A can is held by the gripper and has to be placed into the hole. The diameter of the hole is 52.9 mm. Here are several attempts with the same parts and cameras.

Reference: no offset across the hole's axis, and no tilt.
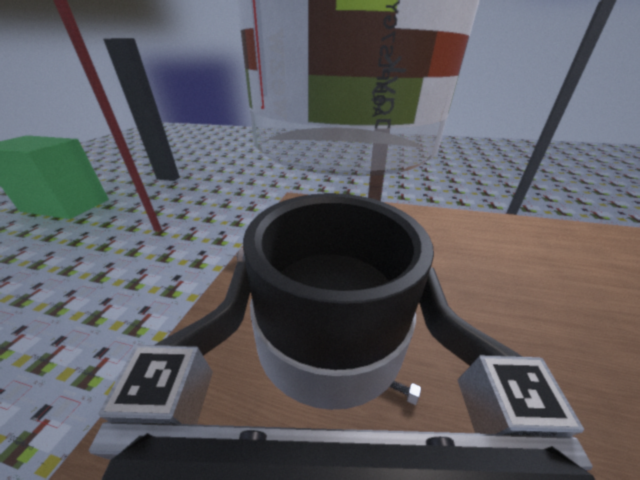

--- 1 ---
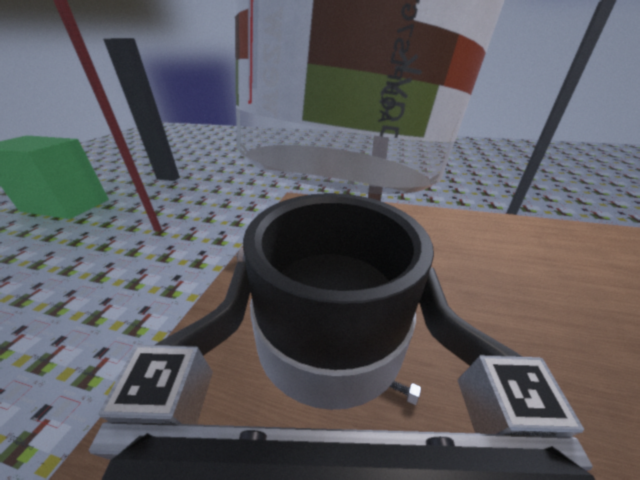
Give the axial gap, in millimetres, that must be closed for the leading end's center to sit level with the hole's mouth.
28.0 mm

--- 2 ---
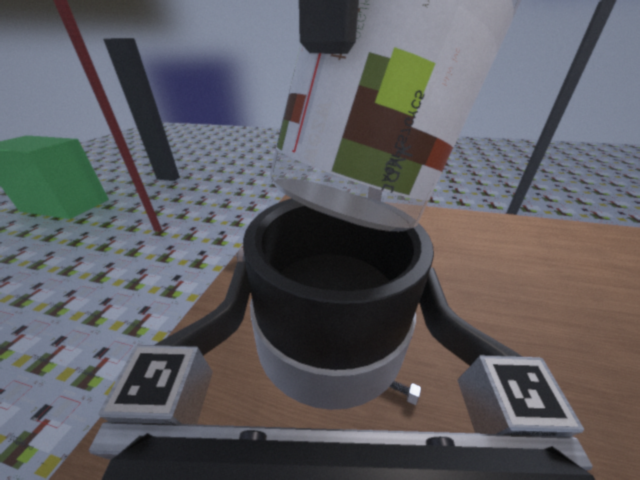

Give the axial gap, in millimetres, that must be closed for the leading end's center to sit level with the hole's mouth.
10.6 mm

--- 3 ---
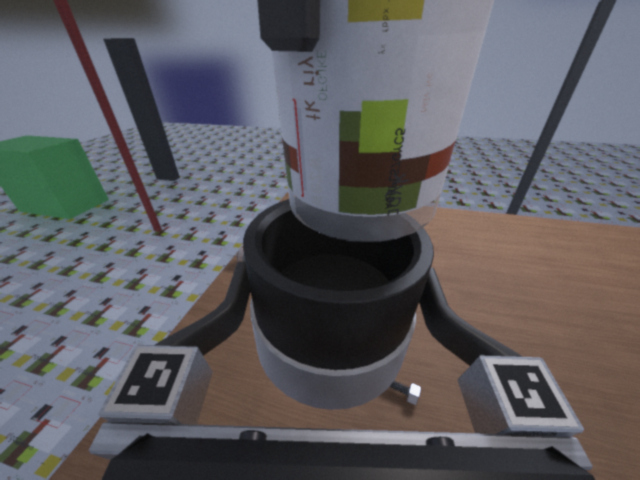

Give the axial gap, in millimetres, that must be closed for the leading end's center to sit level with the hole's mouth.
8.0 mm

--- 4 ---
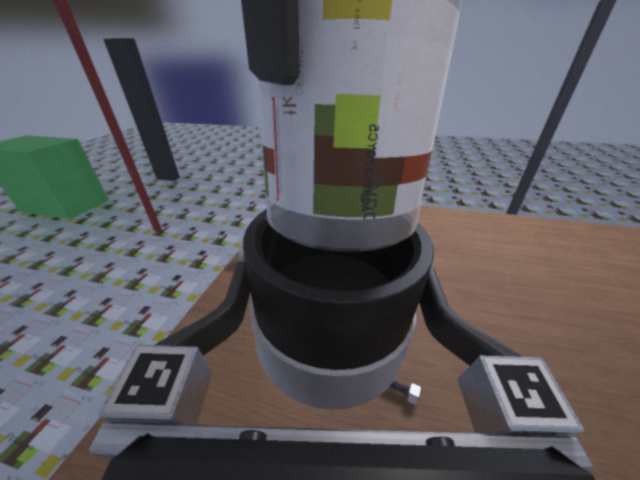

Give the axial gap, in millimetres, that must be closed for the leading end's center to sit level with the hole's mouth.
3.6 mm

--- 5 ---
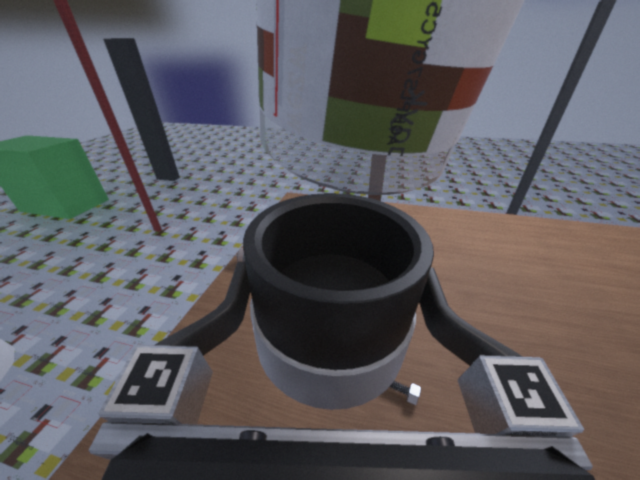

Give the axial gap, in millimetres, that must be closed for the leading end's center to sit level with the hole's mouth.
29.1 mm

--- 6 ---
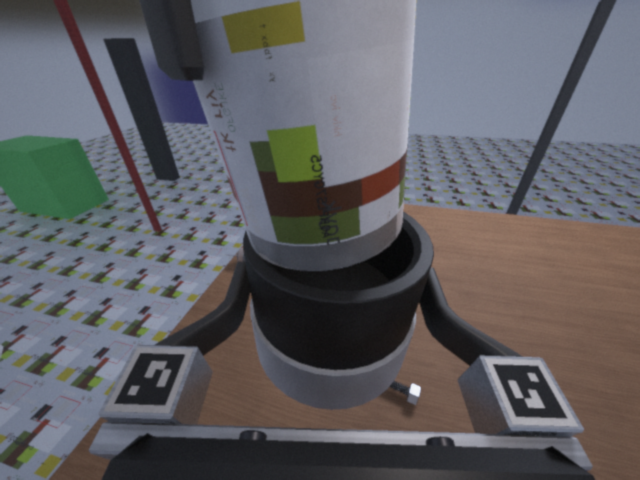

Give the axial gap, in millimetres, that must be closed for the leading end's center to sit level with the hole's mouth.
3.7 mm

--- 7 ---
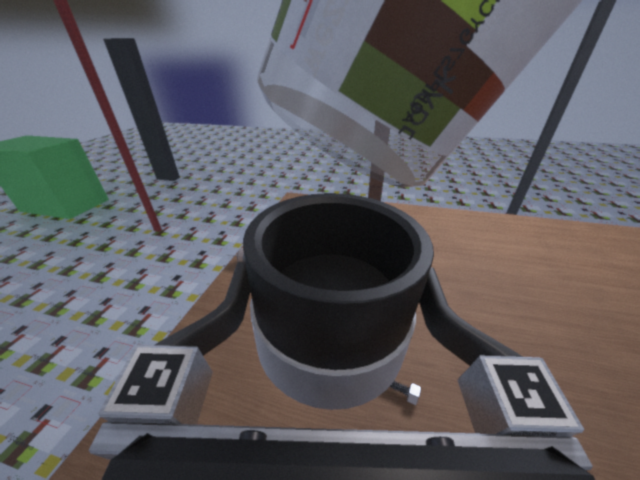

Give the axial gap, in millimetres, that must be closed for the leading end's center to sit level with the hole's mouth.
33.8 mm
